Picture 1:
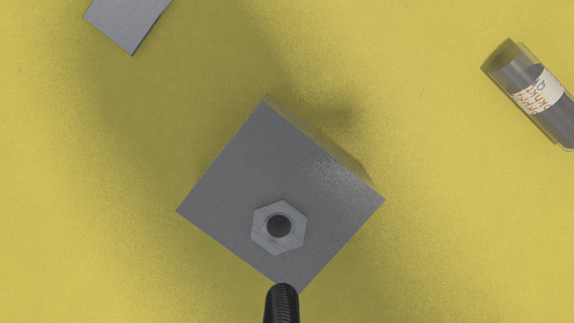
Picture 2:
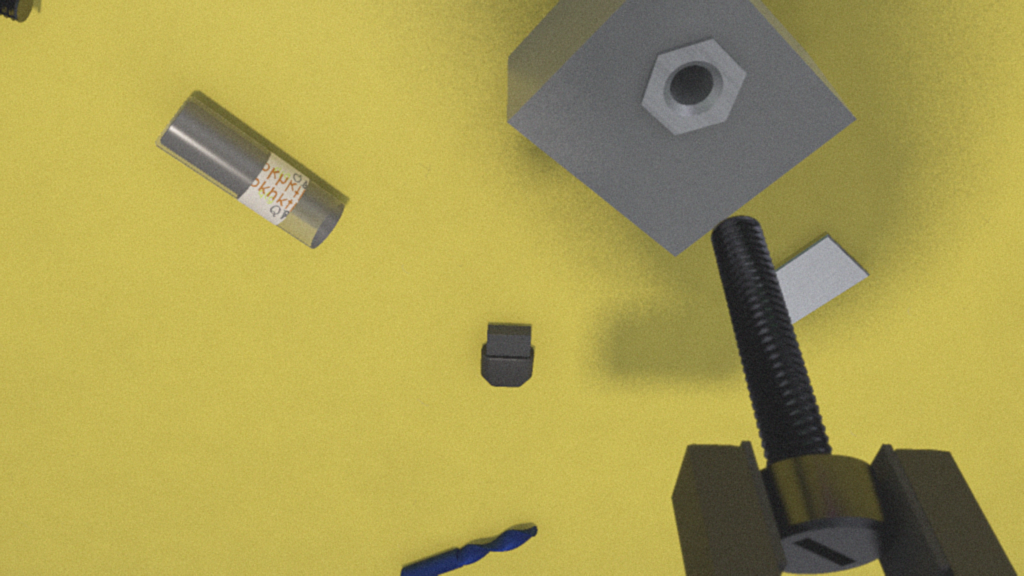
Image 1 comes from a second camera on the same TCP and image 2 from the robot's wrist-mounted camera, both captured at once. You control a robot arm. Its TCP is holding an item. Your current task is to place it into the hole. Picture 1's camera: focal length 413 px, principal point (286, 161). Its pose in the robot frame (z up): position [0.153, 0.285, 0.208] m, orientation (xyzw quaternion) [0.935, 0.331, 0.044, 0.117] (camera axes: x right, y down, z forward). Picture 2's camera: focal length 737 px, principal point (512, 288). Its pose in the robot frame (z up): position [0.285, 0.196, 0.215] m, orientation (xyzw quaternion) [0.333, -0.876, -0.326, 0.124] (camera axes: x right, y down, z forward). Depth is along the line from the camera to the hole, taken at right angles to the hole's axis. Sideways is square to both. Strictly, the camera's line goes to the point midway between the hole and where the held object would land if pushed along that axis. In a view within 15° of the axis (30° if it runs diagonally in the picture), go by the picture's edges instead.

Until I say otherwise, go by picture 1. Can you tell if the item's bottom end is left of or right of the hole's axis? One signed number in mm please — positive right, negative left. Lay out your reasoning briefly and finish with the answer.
Tip at (282, 297), hole at (278, 228)
Gap along the axis ≈ 56.6 mm
Pushed straight in, it lands at (283, 222)
Its miss has a component of 4.1 px right
Scale that way ≈ 2.32 px/mm
Offset = 4.1 / 2.32 = 1.8 mm
Answer: 1.8
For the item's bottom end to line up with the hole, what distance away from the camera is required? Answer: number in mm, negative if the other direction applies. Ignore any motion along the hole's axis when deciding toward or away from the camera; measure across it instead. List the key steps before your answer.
Picture 1: tip at (282, 297), hole at (278, 228)
Picture 2: tip at (735, 232), hole at (693, 89)
Let g be the gap along the axis, d the offset away from picture 1's camera, and s the offset to the right in picture 1
s ≈ 1.8 mm
In picture 1 it looks 20.3 mm out along the axis: 0.4 g + 0.92 d - 0.01 s = 20.3
In picture 2 it looks 28.3 mm out along the axis: 0.48 g - 0.74 d - 0.47 s = 28.3
Solving: g = 56.7 mm, d = -2.6 mm
Answer: 2.6
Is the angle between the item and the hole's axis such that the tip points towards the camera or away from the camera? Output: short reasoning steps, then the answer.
Tip at (282, 297)
10 mm back along its center line: (281, 313)
If it were straight, that would be at (282, 318)
The difference has a component of 4.7 px towards the camera
At about 3.21 px/mm, that's 4.7 / 3.21 = 1.5 mm
Its tail end leans asin(1.5 / 10) = 9° that way, so its tip points away from the camera
Answer: away
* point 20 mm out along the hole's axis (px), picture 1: (278, 249)
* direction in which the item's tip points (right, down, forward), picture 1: [0.00, -0.11, 0.99]
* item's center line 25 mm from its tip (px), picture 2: (764, 335)
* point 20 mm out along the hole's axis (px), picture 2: (709, 128)
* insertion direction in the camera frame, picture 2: [0.00, -0.65, 0.76]
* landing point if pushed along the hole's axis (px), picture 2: (683, 98)
